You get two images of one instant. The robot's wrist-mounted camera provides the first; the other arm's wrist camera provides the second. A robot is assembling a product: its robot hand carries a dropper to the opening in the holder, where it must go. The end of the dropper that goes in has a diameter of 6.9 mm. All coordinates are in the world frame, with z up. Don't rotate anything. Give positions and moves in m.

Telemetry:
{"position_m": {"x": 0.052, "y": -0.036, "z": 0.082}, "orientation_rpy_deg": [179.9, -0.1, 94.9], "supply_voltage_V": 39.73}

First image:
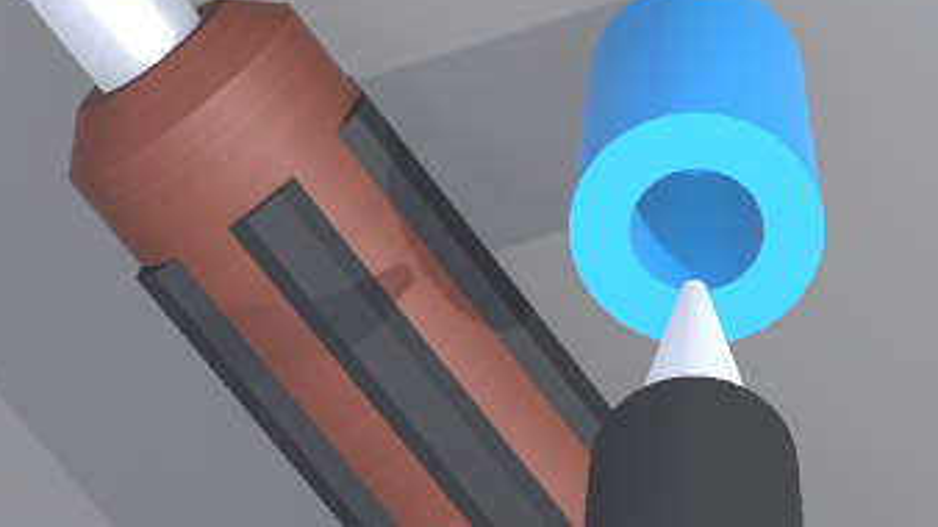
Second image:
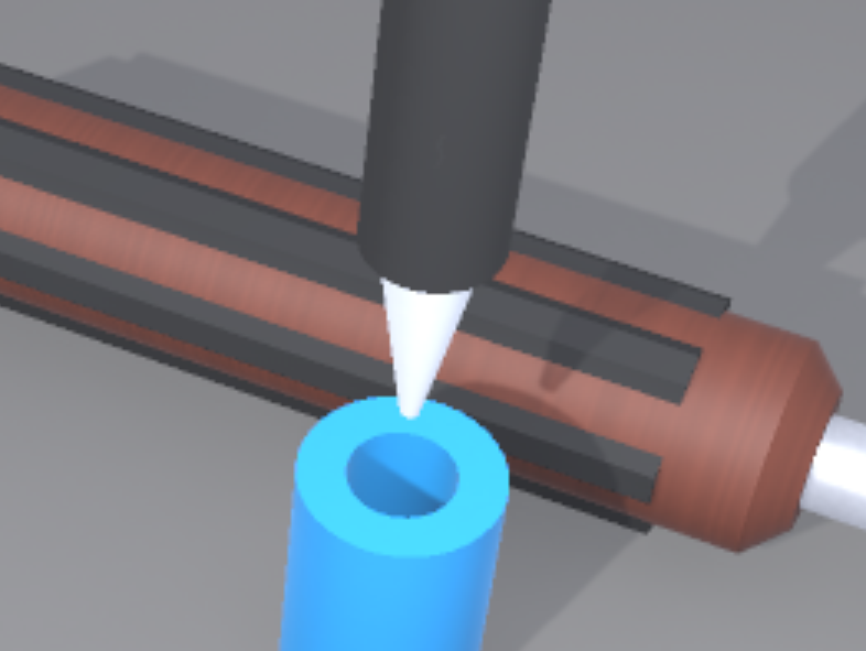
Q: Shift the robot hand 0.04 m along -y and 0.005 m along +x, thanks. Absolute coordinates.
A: {"x": 0.057, "y": -0.076, "z": 0.082}
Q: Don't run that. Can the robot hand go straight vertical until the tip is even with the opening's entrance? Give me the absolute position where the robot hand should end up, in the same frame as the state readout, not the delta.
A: {"x": 0.052, "y": -0.036, "z": 0.076}
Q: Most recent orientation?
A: [179.9, -0.1, 94.9]
